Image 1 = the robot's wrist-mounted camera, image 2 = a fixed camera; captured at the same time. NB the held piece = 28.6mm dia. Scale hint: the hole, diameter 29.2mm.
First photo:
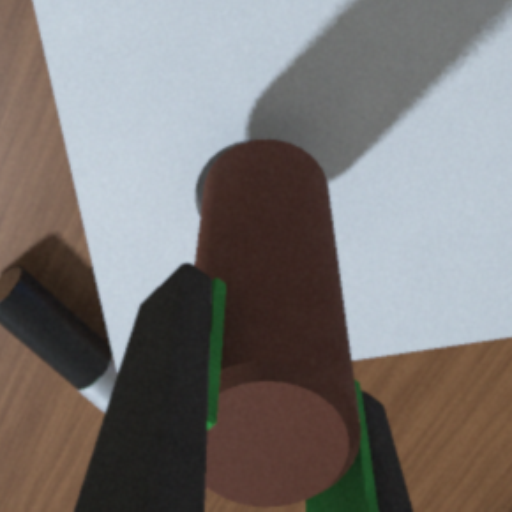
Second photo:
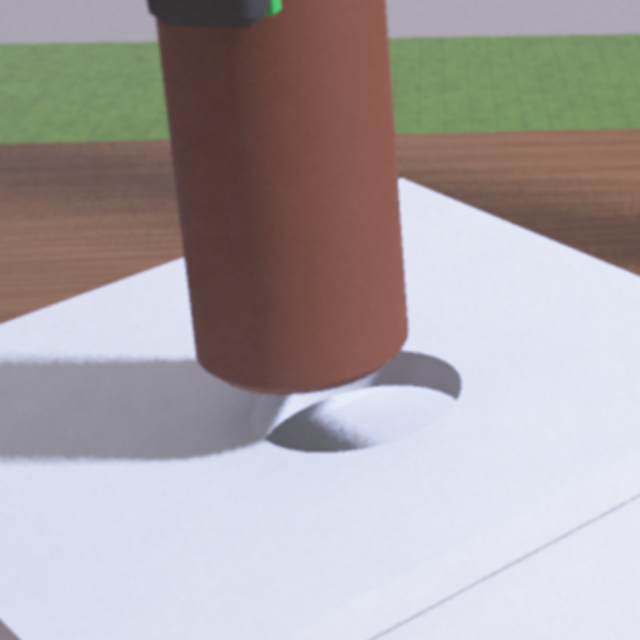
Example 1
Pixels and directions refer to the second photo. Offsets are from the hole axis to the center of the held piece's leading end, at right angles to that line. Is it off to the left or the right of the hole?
left
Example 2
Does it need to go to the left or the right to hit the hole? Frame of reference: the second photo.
right
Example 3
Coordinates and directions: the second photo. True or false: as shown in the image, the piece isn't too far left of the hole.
False
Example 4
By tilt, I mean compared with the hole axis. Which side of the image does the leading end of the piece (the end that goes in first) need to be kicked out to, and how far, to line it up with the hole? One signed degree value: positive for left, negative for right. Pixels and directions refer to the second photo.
-5°
